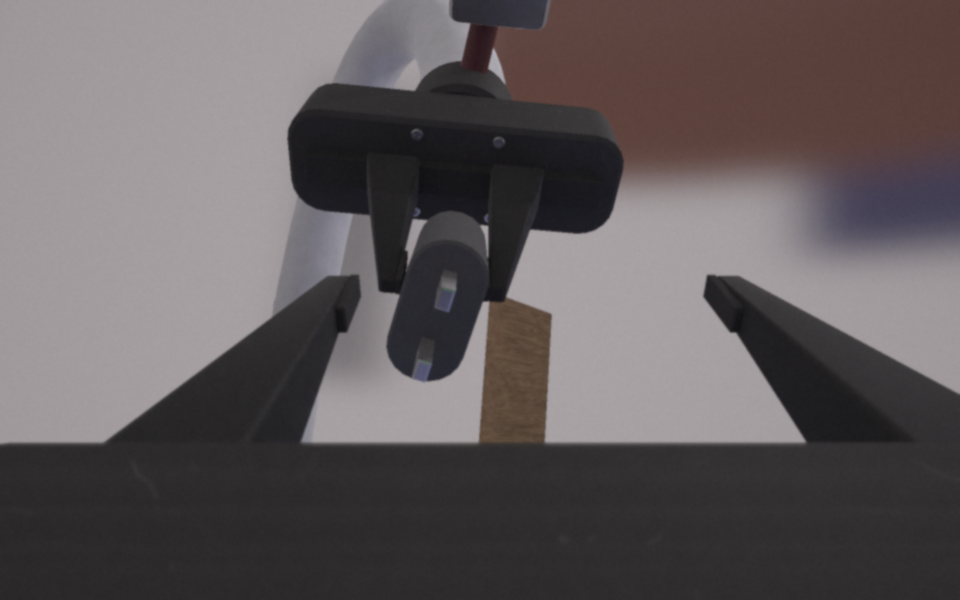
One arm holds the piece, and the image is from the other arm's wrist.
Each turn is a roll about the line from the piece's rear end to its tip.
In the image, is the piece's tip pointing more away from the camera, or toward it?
toward
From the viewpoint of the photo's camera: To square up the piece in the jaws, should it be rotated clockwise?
no
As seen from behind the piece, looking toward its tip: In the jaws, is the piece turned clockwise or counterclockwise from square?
counterclockwise
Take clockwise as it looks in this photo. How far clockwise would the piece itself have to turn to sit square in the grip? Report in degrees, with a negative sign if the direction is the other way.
-13
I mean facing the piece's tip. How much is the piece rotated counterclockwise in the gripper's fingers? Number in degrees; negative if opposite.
-13
